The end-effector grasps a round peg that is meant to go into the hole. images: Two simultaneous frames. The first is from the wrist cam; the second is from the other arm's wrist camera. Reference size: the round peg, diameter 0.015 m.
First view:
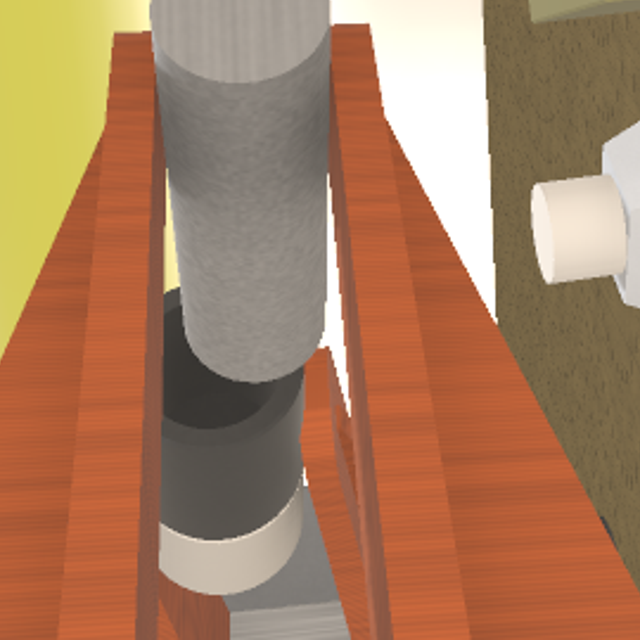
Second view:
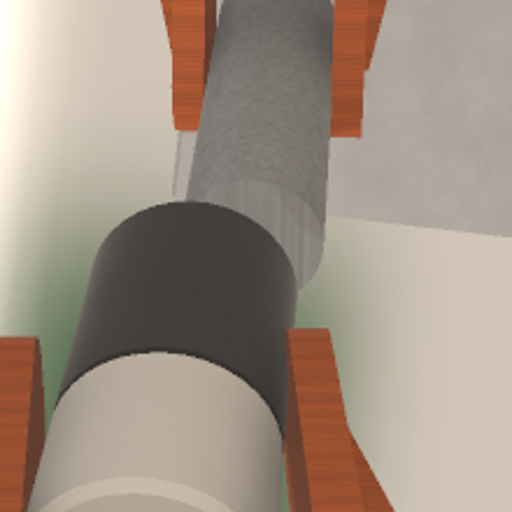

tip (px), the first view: (255, 317)
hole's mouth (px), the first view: (210, 361)
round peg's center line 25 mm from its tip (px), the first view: (249, 194)
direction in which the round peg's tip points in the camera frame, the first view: [-0.05, 0.60, 0.80]
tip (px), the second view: (251, 243)
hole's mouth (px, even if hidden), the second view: (194, 289)
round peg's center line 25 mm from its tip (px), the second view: (264, 130)
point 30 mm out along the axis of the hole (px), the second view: (219, 146)
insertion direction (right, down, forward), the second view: [-0.02, 0.54, -0.84]
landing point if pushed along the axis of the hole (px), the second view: (244, 292)
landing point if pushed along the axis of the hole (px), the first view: (256, 357)
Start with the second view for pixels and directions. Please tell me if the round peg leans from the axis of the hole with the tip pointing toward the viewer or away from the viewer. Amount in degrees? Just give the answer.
0°
